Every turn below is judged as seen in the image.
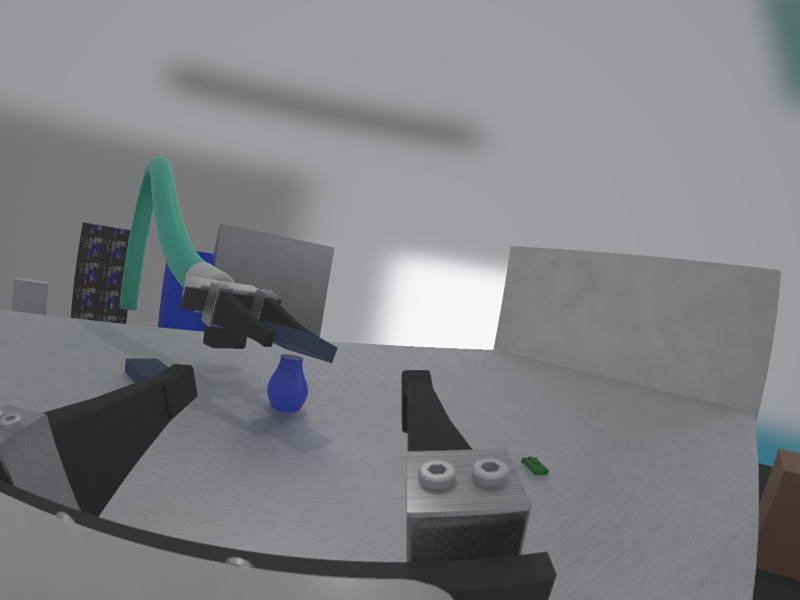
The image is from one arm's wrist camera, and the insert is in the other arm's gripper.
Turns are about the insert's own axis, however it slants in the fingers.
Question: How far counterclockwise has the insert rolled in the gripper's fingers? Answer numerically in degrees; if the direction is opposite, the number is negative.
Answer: -19
